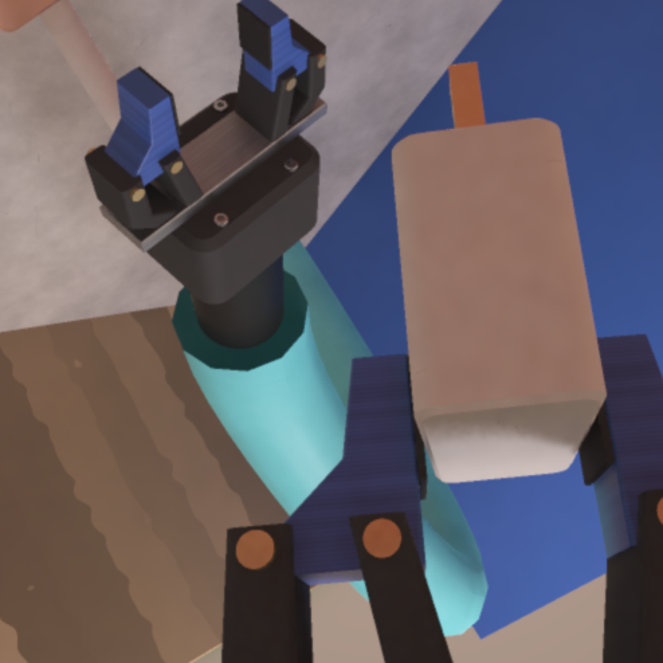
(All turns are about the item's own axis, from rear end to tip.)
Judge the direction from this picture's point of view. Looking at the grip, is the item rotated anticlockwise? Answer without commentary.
yes
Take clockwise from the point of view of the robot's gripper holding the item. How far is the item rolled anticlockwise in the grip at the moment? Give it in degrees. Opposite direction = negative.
5
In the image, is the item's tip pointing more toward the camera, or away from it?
away
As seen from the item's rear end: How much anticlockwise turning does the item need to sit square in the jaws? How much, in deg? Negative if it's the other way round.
-5
